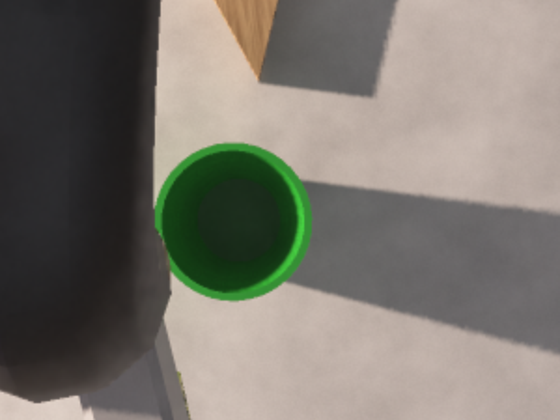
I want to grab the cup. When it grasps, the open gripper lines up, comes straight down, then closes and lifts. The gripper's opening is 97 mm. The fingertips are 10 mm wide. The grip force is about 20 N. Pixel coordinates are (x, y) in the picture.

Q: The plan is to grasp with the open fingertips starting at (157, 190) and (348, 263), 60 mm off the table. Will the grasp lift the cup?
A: Yes.
